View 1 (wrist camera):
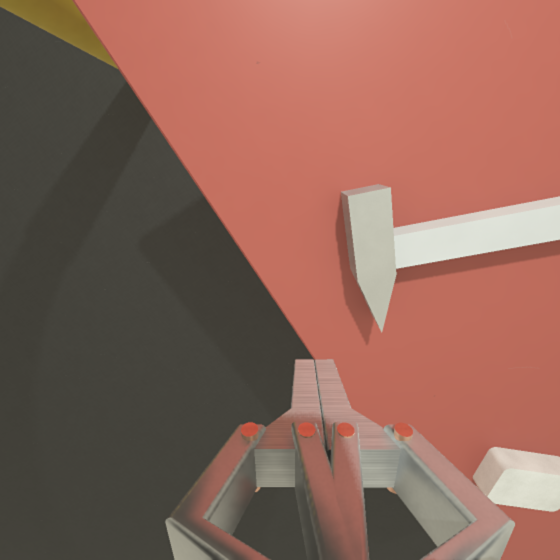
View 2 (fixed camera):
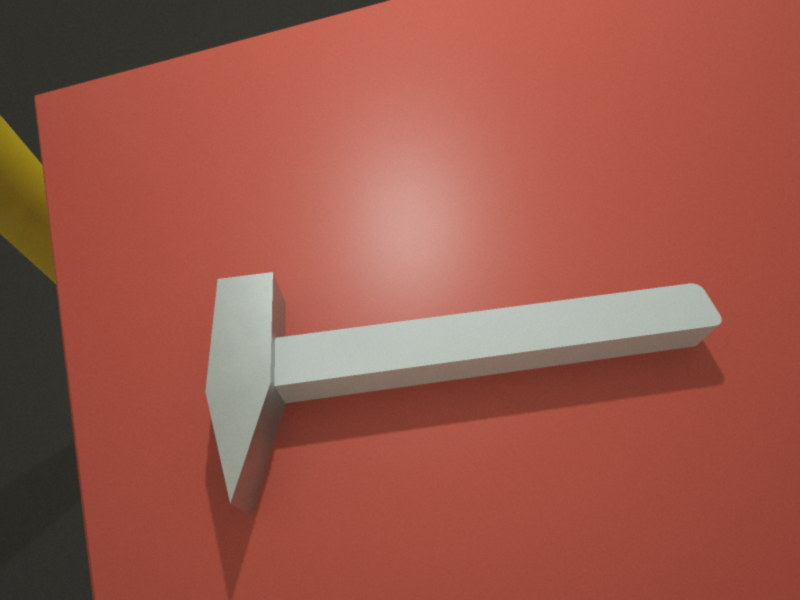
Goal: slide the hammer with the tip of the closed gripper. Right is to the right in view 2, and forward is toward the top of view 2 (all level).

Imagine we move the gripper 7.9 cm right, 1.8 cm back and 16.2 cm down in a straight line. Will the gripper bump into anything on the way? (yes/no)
yes
